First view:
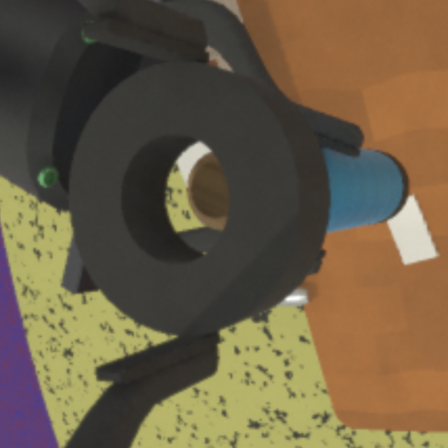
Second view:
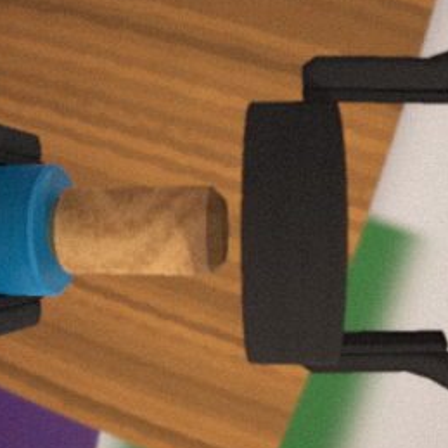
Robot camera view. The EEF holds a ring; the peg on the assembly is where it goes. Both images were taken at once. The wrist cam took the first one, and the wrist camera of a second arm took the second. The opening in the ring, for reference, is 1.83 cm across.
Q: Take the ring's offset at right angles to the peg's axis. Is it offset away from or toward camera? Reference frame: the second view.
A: Away

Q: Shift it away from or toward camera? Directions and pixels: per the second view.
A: Toward

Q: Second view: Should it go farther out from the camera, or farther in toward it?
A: Farther in toward the camera, 2.2 mm.
